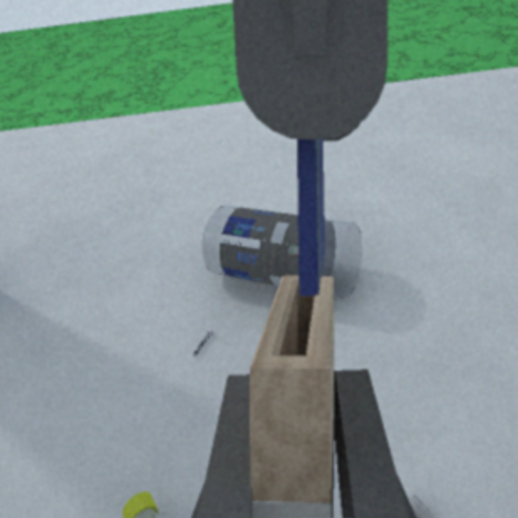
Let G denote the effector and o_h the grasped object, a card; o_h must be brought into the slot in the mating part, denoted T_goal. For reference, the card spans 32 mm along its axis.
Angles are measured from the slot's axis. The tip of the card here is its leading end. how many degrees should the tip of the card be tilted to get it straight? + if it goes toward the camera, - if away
-3°
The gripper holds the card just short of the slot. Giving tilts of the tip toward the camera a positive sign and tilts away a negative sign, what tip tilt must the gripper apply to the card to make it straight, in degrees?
-3°
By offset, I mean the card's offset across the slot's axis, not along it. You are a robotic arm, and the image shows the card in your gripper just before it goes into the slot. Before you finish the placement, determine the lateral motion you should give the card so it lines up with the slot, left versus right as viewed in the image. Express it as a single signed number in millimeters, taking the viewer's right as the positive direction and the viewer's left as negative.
-1.8 mm
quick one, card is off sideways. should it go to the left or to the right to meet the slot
to the left
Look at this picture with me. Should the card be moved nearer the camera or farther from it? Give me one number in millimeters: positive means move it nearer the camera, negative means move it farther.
-1.0 mm
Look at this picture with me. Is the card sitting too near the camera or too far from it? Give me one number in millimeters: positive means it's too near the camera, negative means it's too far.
+1.0 mm
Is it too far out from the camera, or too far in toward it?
Too far in toward the camera, 1.0 mm.
